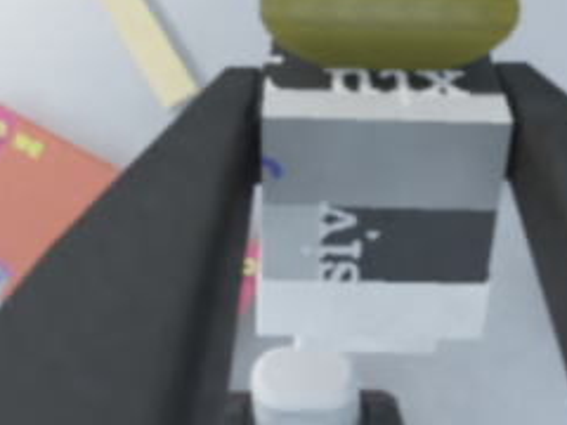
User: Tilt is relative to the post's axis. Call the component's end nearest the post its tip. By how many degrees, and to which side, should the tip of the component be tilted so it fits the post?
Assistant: 2.0° to the right

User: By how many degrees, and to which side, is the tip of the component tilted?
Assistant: 2.0° to the left

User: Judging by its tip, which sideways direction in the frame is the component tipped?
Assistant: Left

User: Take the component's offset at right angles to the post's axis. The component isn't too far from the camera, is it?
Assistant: Yes, it is.

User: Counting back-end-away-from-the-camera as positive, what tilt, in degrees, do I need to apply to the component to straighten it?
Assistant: -8.1 degrees

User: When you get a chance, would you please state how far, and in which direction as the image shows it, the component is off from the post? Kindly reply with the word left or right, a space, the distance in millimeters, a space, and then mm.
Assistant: right 11 mm

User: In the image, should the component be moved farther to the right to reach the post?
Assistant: No

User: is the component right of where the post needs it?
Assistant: yes
